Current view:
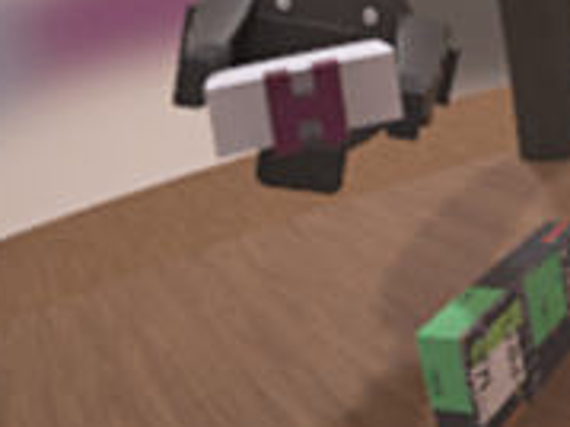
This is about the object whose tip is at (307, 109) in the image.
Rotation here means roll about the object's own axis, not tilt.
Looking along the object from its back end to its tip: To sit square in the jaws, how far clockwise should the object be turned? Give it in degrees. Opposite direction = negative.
-19.3
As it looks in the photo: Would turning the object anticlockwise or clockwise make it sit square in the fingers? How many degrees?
19.3° clockwise
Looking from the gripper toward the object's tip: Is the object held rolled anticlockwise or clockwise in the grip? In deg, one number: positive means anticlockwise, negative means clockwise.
-19.3
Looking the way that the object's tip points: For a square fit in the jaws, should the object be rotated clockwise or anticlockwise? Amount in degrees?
19.3° anticlockwise
